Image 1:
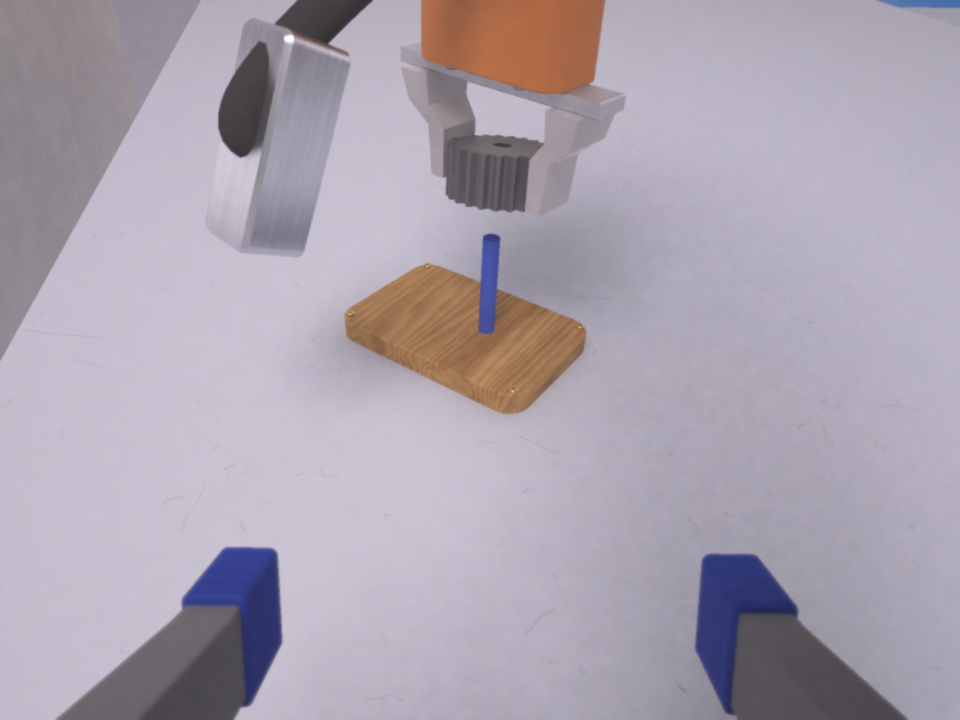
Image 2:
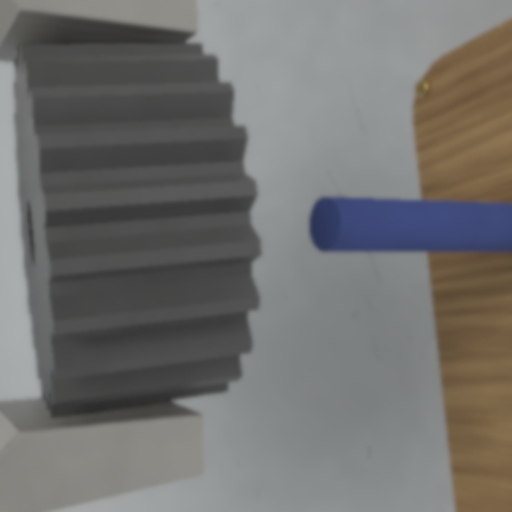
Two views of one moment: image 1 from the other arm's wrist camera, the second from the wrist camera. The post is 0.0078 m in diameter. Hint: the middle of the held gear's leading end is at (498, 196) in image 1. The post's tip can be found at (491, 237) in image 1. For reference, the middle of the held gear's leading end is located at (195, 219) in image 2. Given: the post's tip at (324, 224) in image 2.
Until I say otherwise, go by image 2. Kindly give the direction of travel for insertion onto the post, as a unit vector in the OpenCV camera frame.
[0.92, 0.01, 0.40]

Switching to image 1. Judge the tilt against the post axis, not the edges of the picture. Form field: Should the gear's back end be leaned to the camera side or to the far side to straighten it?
The back end should be leaned 9° to the camera side.

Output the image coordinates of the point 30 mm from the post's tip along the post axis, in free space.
(495, 172)

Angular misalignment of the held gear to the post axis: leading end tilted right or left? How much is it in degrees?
Left, 1°

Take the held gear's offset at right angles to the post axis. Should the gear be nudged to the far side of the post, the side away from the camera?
No

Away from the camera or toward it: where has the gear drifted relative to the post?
Away from it

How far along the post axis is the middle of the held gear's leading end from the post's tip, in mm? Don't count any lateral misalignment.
19 mm

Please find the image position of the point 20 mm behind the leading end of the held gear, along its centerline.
(502, 149)

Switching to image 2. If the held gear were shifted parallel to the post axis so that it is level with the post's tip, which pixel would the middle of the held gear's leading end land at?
(314, 221)

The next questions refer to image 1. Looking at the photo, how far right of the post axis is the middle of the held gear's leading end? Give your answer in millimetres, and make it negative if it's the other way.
2

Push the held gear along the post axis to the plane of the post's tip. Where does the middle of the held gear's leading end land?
(496, 236)

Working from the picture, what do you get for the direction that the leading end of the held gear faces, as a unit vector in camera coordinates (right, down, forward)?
[-0.07, 0.88, 0.47]
